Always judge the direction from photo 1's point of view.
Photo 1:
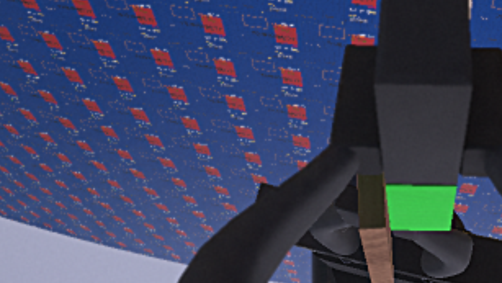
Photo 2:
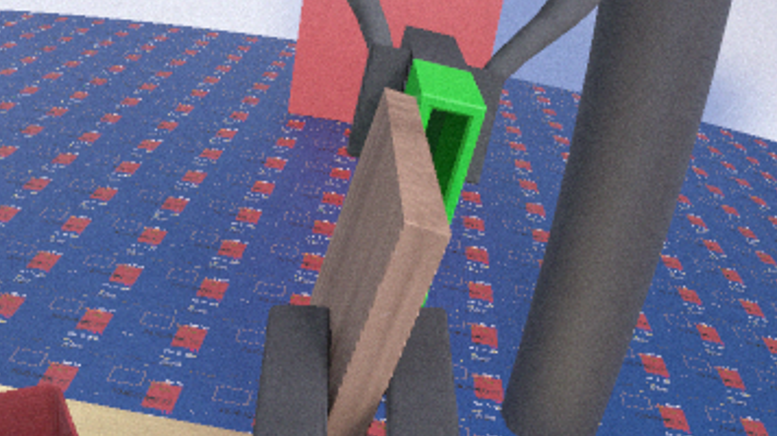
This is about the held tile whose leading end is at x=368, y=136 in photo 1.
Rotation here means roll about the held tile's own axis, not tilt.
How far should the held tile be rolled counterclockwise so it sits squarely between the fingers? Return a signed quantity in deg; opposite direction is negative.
-18
